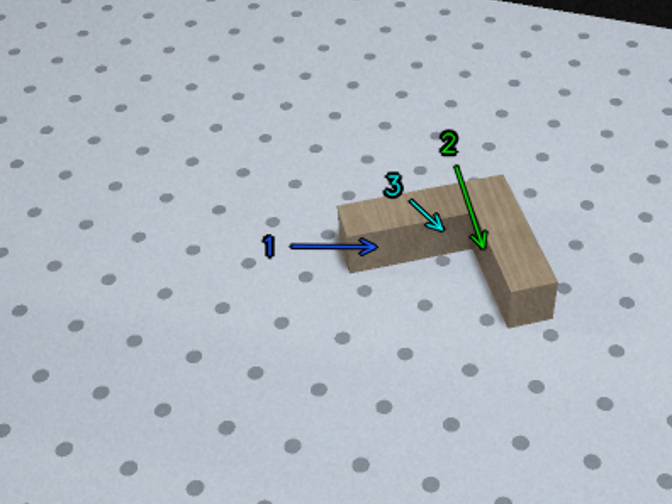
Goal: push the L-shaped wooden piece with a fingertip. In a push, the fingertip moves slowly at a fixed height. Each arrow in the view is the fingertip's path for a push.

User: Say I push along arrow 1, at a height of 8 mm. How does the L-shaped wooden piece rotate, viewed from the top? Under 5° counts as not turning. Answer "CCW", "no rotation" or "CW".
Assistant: no rotation
